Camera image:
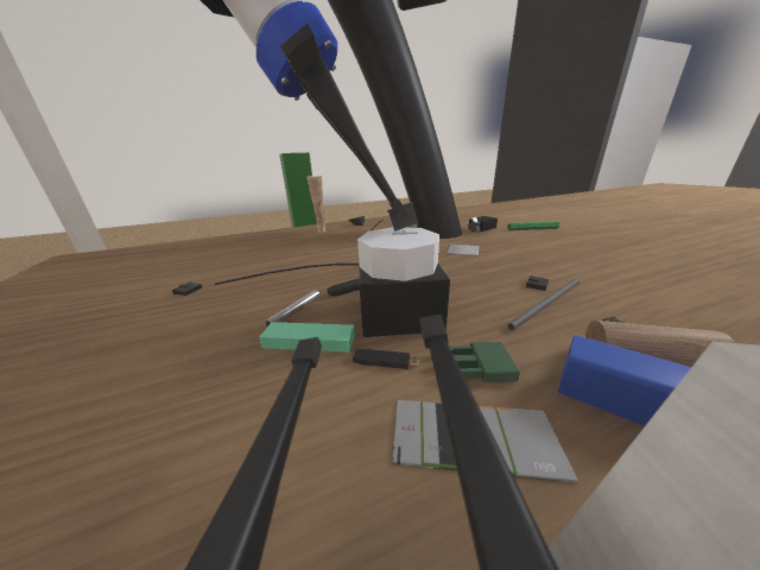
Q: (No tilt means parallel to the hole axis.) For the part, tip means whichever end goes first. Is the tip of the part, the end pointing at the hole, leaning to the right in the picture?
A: Yes
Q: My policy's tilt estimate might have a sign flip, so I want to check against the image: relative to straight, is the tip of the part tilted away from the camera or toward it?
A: The tip is tilted toward the camera.
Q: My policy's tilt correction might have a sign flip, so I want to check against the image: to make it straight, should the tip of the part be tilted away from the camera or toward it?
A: The tip should be tilted away from the camera.
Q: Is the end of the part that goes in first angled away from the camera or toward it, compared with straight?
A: toward
